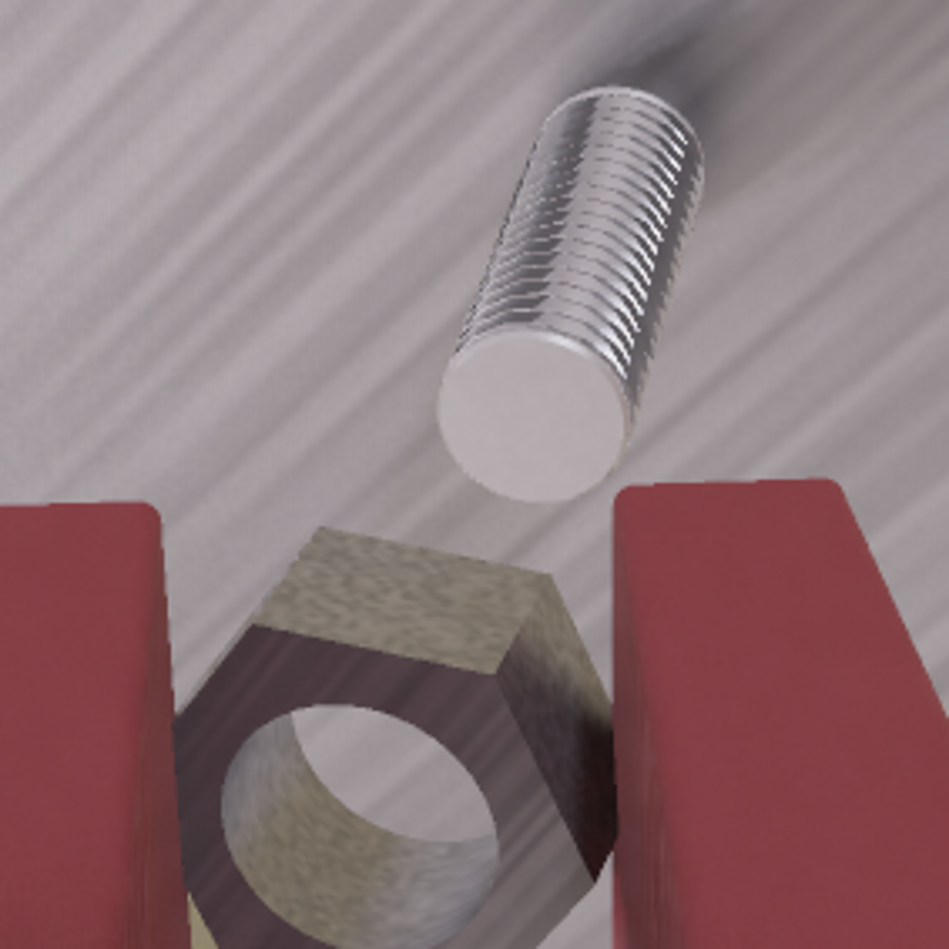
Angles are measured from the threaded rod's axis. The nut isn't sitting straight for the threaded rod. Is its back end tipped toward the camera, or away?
Toward
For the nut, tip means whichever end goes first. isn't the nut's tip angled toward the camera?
no
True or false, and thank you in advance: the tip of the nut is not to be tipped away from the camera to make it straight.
True
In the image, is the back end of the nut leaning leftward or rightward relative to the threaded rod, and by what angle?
Leftward, 6°
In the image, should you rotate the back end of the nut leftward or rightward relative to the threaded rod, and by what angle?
Rightward, 6°
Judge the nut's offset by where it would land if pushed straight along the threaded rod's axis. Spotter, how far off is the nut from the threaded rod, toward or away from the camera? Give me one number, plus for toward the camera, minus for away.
+6 mm
